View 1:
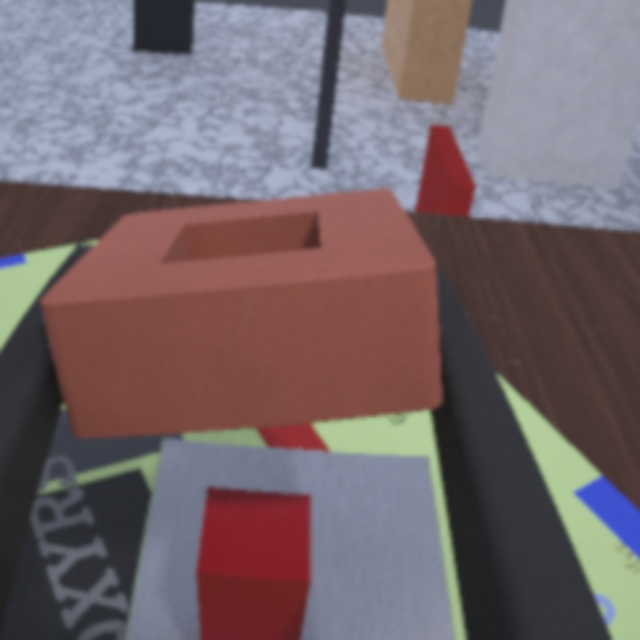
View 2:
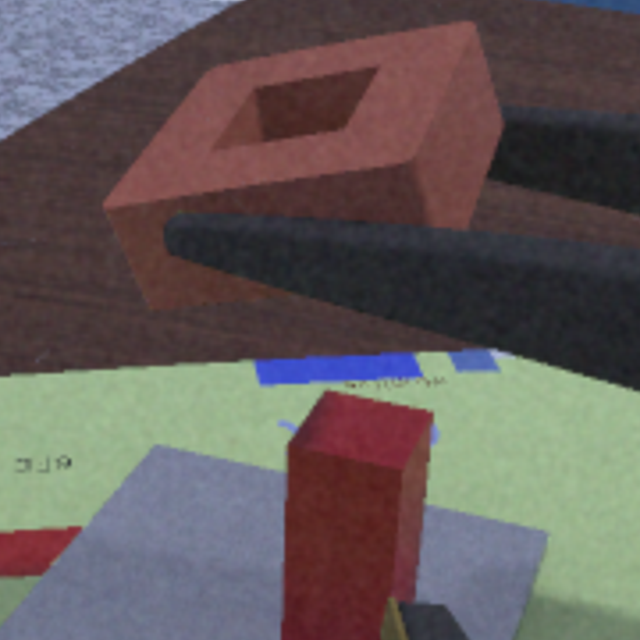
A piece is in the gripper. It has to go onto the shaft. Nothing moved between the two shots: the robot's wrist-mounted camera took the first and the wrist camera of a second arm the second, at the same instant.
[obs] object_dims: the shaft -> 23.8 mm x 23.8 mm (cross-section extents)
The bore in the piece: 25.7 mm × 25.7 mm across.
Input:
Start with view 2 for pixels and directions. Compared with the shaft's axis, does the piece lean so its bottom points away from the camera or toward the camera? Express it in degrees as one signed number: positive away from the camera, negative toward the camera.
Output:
6

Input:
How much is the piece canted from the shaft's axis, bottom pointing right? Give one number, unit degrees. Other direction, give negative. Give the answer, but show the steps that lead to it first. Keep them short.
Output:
Bottom at [333, 210]
20 mm back along its center line: [299, 116]
If it were straight, that would be at [336, 108]
The difference has a component of 36.3 px left
At about 5.6 px/mm, that's 36.3 / 5.6 = 6.5 mm
Its top leans asin(6.5 / 20) = 19° that way, so its bottom points right
Answer: 19

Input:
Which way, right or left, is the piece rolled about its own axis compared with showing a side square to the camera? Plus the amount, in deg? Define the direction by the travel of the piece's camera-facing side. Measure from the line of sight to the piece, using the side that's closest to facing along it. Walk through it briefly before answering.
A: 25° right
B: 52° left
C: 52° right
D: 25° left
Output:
Across its bottom, its midline runs from [199, 229] to [480, 193]
Square to the camera, that would run from [189, 261] to [478, 162]
So it's rolled about 25° left
Answer: D

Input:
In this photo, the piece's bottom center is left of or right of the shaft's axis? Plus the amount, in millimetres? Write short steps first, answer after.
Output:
Bottom at [333, 210], shaft at [362, 427]
Gap along the axis ≈ 46.2 mm
Pushed straight on, it lands at [325, 423]
Its miss has a component of 36.9 px left
Scale that way ≈ 4.94 px/mm
Offset = 36.9 / 4.94 = 7.5 mm
Answer: 7.5 mm left

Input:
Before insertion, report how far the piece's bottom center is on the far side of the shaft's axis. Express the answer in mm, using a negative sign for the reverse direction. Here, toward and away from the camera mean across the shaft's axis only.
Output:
0.8
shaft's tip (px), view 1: [256, 532]
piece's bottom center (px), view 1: [260, 351]
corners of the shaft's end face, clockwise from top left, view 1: [207, 486], [311, 494], [311, 581], [195, 573]
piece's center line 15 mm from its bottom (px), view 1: [250, 273]
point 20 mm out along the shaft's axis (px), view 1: [259, 475]
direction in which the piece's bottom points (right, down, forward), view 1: [0.09, 0.96, 0.25]
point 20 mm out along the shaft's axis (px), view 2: [367, 339]
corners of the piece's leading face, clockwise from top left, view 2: [245, 158], [506, 121], [448, 281], [144, 312]
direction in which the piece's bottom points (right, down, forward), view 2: [0.35, 0.72, 0.60]
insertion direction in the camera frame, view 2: [0.02, 0.81, 0.59]
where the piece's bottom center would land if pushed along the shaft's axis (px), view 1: [251, 505]
